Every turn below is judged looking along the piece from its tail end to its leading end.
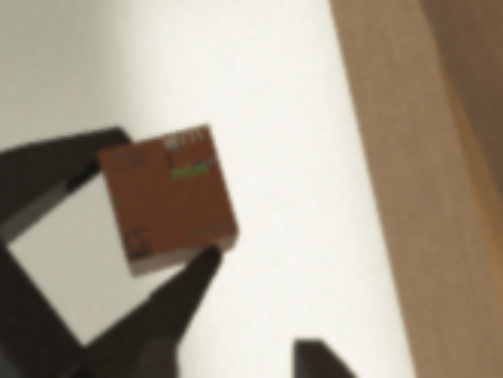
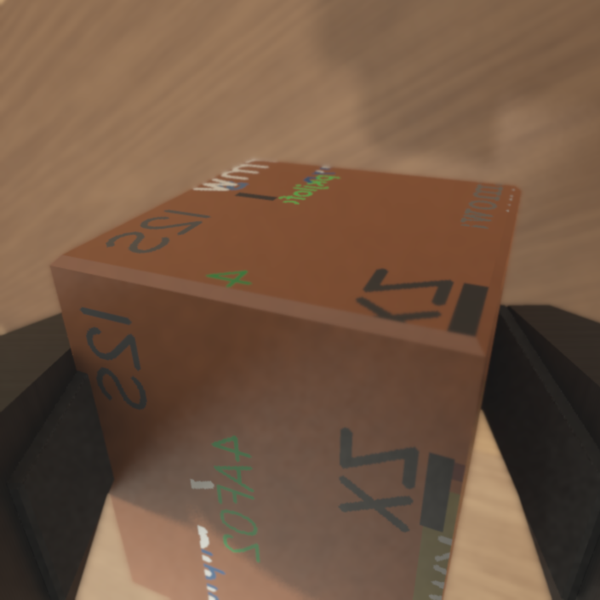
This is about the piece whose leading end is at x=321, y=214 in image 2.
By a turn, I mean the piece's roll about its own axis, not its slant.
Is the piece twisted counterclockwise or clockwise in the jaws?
Counterclockwise

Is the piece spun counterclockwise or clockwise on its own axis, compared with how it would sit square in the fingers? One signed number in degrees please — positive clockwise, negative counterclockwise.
-22.6
